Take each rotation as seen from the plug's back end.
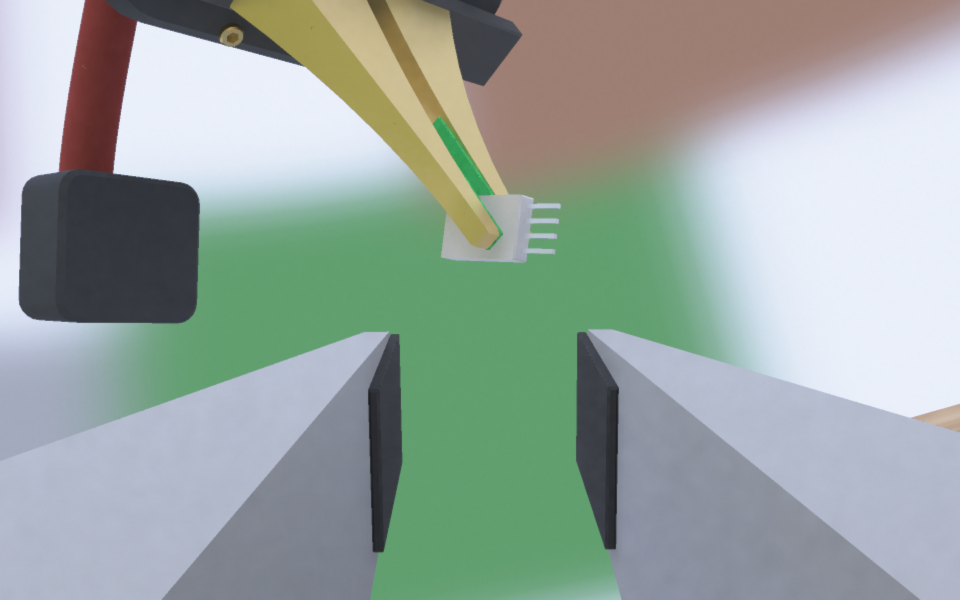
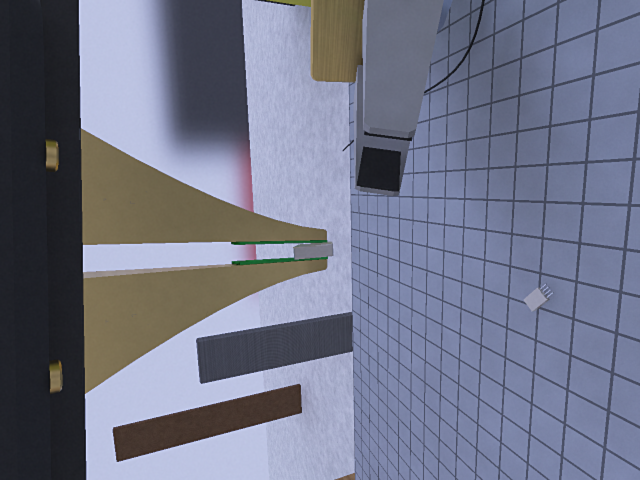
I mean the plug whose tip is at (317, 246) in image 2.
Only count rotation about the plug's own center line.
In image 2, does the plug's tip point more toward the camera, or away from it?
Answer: away

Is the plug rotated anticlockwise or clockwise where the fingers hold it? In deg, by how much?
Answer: 5° anticlockwise

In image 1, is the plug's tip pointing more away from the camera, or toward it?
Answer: toward

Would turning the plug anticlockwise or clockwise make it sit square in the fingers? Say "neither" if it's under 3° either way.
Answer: clockwise
